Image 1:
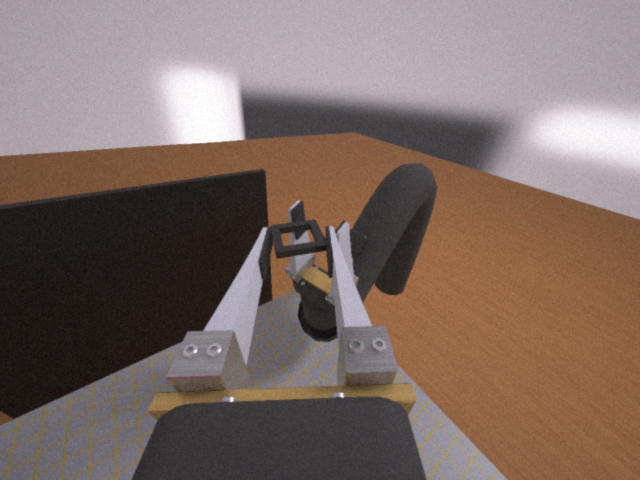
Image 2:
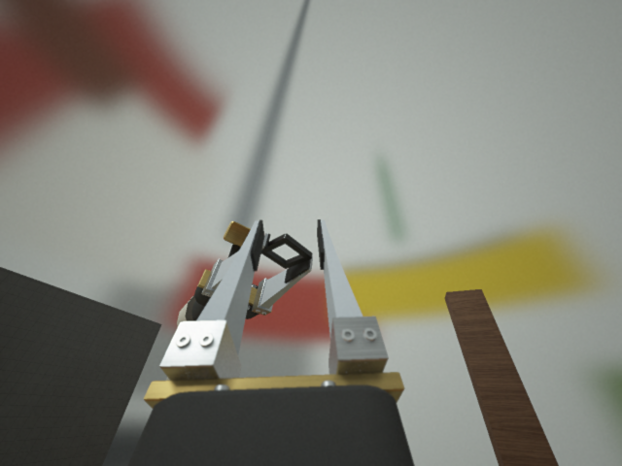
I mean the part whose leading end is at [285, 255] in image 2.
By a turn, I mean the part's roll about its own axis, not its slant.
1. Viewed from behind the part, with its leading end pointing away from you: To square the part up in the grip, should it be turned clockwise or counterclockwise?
Clockwise

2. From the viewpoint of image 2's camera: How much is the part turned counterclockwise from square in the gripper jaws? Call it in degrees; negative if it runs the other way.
-13.1

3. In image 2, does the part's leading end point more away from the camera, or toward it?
Toward

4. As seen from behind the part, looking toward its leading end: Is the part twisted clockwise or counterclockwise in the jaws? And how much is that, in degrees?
Counterclockwise, 13.1°
